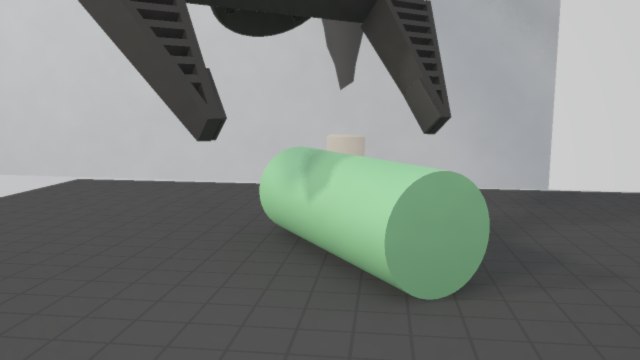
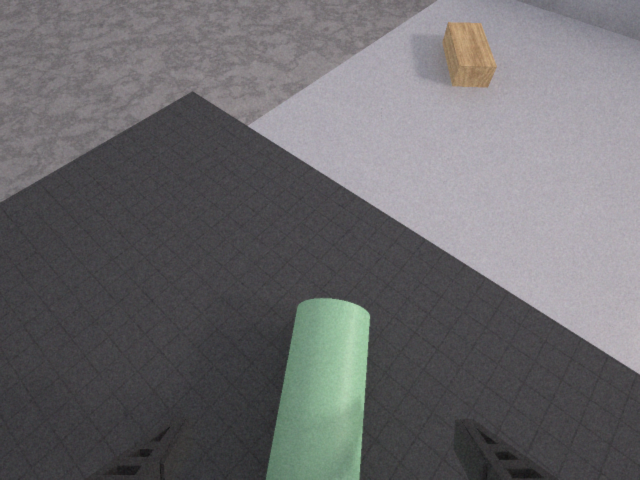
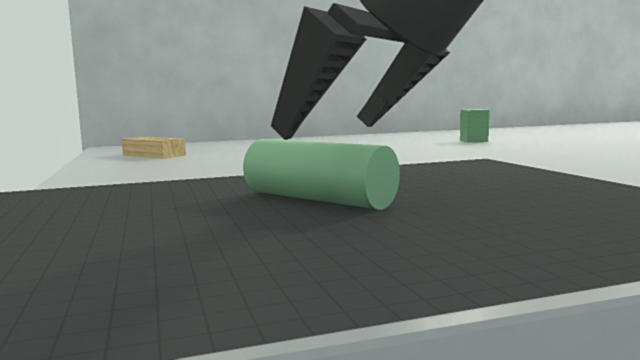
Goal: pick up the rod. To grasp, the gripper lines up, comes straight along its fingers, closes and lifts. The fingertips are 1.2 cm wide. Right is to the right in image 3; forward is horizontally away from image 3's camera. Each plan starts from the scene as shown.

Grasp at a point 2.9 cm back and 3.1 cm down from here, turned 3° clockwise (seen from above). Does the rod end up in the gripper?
Yes.

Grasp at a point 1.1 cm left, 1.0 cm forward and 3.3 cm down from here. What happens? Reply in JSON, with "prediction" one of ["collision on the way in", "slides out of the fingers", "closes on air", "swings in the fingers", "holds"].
{"prediction": "holds"}

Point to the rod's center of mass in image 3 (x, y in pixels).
(317, 171)
